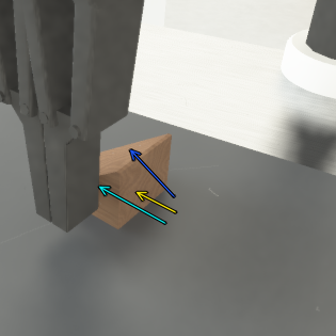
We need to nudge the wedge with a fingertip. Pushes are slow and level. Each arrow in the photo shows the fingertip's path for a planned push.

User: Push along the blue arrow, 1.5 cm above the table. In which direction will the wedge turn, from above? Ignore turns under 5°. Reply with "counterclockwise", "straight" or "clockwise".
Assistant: counterclockwise
